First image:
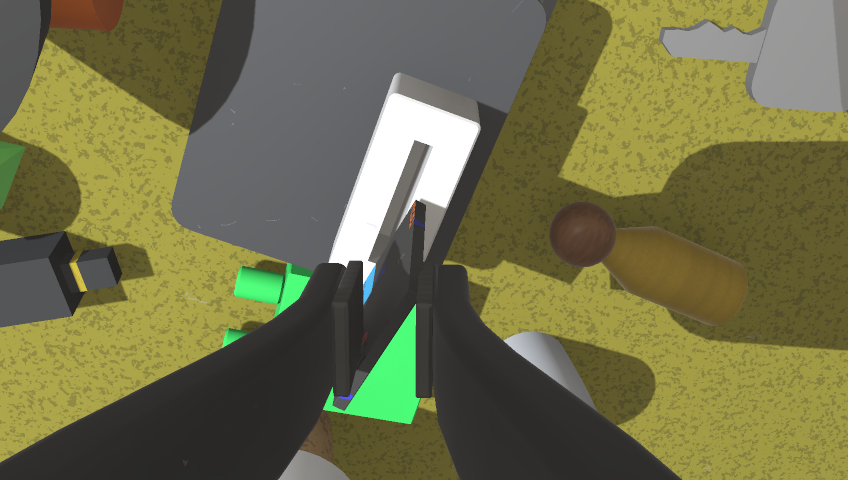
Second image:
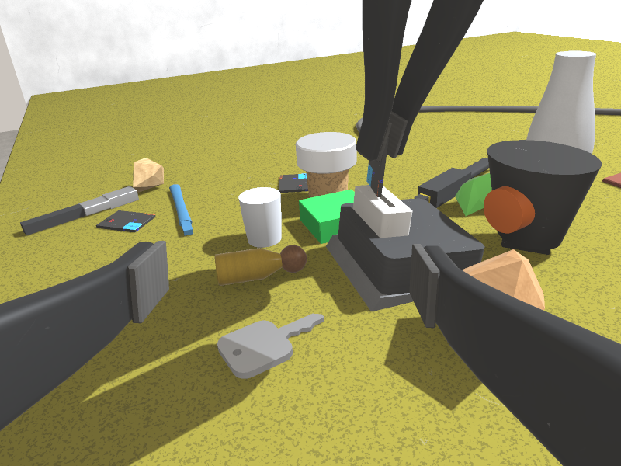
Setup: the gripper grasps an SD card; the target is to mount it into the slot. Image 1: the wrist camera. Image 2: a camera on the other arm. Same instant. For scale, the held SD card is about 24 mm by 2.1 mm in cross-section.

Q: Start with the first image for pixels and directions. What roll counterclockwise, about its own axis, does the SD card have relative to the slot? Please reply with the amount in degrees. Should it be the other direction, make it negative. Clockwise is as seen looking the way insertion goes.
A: -9
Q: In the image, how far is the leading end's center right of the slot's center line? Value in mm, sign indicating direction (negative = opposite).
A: -0.8
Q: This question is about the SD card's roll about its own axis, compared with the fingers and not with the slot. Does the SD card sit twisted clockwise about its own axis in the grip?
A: yes
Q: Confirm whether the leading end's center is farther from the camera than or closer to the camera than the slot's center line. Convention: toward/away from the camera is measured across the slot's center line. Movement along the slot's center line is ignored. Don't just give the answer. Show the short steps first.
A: The first image: leading end at (388, 253), slot at (399, 205)
The second image: leading end at (373, 189), slot at (382, 197)
Let g be the gap along the axis, d the offset away from the first image's camera, and s the offset to the right in the first image
s ≈ -0.8 mm
In the first image it looks 8.9 mm out along the axis: 0.41 g + 0.91 d + 0.01 s = 8.9
In the second image it looks 3.9 mm out along the axis: 0.93 g + 0.28 d - 0.23 s = 3.9
Solving: g = 1.2 mm, d = 9.2 mm
Final answer: farther
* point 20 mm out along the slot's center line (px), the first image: (392, 257)
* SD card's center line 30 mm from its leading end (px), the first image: (376, 345)
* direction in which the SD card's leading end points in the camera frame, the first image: [0.02, -0.45, 0.90]
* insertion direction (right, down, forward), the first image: [0.02, -0.45, 0.90]
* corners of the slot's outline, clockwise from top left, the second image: (369, 189), (375, 188), (395, 206), (389, 207)
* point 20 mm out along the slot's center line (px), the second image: (387, 161)
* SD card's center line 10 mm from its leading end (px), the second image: (375, 171)
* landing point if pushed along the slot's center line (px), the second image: (373, 191)
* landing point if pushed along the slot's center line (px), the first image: (389, 250)
